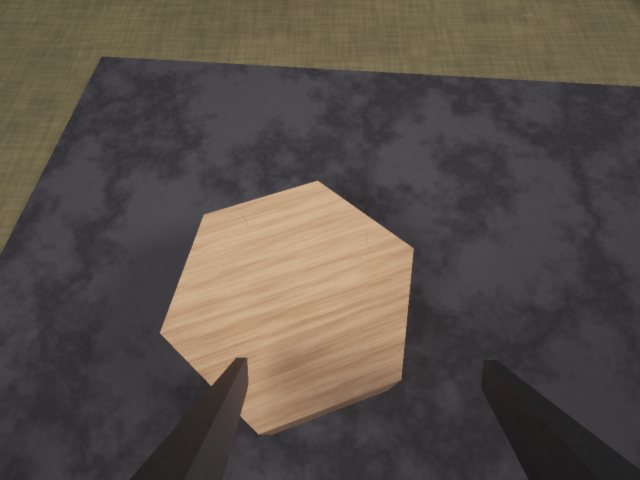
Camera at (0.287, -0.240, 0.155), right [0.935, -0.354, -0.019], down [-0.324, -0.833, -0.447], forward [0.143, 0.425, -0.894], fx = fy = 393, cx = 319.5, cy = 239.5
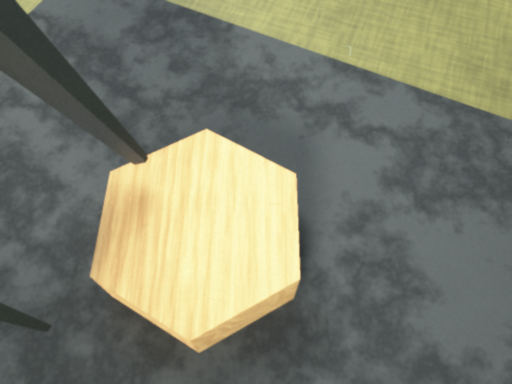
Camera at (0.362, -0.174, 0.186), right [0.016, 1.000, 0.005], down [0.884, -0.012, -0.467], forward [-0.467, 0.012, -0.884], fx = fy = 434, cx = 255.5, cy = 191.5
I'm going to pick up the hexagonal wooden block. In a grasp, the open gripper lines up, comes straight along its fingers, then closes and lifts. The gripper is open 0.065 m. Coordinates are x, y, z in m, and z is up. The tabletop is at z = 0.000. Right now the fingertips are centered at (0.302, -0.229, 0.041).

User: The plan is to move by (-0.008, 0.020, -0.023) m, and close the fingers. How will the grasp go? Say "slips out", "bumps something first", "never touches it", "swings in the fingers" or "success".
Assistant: bumps something first
